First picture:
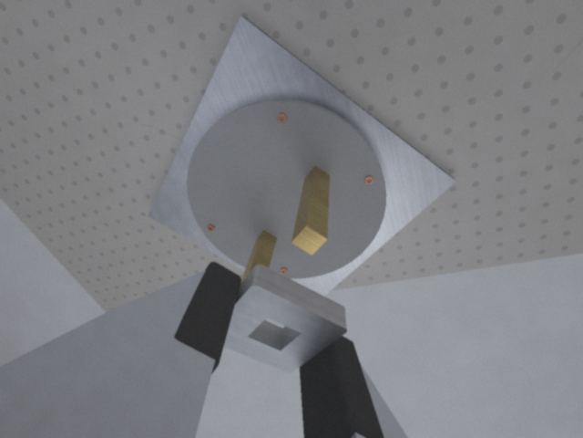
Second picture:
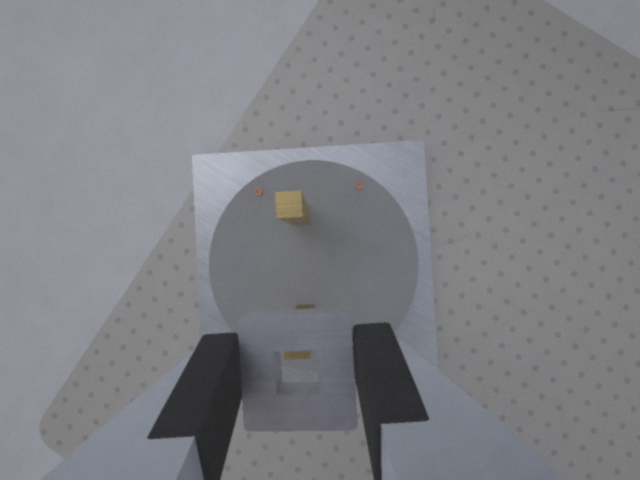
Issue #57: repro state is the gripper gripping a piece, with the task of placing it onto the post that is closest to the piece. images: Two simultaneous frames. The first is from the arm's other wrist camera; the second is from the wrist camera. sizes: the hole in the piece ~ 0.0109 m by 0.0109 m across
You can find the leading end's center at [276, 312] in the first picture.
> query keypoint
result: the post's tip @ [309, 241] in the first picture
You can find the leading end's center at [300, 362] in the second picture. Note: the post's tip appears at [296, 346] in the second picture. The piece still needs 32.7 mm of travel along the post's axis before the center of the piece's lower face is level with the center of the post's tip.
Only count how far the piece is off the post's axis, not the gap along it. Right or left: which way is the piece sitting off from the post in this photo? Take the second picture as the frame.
right

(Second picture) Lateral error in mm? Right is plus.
2.6 mm

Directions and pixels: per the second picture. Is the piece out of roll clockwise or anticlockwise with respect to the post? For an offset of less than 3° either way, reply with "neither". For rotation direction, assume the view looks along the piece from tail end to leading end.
neither

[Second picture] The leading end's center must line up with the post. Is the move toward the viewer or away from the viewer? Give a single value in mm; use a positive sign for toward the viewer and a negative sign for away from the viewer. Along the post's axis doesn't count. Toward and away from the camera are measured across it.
-6.9

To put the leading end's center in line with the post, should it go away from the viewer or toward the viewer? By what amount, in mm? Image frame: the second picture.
Away, 6.9 mm
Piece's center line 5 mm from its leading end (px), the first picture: [275, 327]
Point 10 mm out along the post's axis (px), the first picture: [307, 258]
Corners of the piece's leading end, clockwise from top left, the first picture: [258, 261], [347, 307], [291, 351], [212, 317]
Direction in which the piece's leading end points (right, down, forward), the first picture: [0.08, -0.57, 0.82]
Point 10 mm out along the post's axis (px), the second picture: [293, 355]
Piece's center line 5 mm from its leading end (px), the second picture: [297, 369]
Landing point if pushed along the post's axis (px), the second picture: [307, 330]
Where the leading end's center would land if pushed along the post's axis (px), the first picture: [290, 244]

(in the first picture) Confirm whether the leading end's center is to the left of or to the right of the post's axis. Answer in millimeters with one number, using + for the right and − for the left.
-6.7

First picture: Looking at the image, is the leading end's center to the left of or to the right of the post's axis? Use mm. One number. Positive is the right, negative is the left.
-6.7
